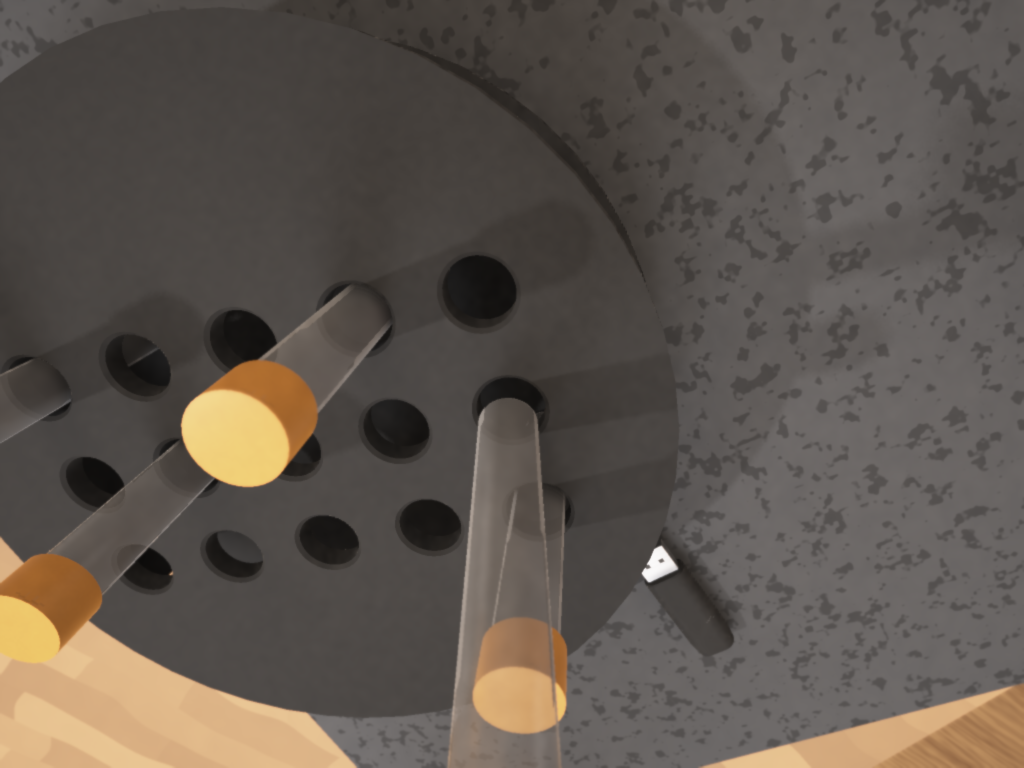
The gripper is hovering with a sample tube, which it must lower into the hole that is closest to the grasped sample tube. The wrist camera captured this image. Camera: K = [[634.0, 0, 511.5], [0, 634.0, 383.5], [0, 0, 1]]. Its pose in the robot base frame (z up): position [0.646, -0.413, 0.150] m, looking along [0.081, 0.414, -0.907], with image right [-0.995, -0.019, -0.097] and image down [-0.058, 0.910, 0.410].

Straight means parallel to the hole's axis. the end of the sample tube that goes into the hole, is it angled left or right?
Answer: left

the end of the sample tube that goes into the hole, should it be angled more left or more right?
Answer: right

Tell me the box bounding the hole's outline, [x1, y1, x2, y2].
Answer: [476, 379, 545, 441]

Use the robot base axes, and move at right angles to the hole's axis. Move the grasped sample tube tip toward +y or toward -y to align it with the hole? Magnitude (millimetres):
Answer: -y, 1 mm

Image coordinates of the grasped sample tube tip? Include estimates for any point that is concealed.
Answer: [508, 421]

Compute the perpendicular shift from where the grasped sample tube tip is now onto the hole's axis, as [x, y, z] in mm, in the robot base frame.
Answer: [-0.2, -0.8, 0.0]

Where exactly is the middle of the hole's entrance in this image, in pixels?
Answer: [510, 411]

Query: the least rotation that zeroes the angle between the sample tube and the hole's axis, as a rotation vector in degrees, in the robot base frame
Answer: [3, 6, 0]

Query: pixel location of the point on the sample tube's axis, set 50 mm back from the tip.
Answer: [506, 582]

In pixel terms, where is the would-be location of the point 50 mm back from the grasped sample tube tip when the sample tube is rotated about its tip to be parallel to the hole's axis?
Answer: [475, 566]

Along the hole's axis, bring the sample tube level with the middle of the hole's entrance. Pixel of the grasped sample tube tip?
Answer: [509, 414]

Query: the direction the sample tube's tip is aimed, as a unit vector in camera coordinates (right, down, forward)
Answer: [0.00, -0.47, 0.88]

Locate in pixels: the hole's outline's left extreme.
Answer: [476, 403]

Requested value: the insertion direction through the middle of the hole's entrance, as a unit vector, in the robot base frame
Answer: [0.00, 0.00, -1.00]

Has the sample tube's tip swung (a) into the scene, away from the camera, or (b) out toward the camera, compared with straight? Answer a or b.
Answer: b

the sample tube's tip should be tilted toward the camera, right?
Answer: no

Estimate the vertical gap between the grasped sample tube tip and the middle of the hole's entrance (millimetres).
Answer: 4 mm

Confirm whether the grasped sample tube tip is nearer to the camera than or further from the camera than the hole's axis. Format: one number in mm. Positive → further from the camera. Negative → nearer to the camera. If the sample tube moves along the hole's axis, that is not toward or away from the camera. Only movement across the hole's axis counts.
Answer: 1

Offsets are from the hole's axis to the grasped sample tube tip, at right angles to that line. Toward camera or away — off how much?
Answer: 1 mm away from the camera.

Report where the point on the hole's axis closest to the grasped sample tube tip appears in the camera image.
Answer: [508, 418]

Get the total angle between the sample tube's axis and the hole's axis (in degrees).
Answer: 7°
